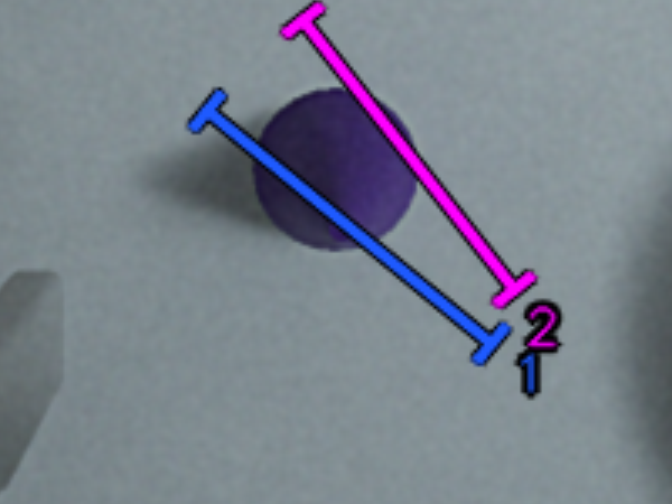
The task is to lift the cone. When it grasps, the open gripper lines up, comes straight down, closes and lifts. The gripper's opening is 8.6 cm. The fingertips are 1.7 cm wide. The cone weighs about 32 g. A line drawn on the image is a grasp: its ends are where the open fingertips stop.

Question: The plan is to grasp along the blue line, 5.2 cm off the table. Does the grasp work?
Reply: Yes.
